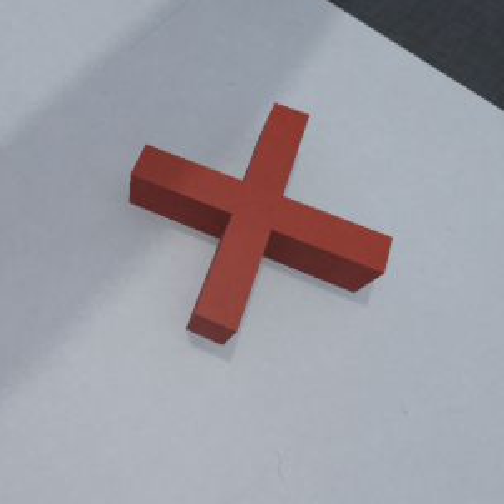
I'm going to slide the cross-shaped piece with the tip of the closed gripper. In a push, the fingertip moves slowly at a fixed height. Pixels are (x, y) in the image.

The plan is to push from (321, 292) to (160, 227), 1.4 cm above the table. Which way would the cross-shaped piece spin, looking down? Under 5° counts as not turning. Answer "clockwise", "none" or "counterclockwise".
clockwise

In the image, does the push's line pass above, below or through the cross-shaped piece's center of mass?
Below it

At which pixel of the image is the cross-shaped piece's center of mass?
(249, 218)

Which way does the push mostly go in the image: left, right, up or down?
left
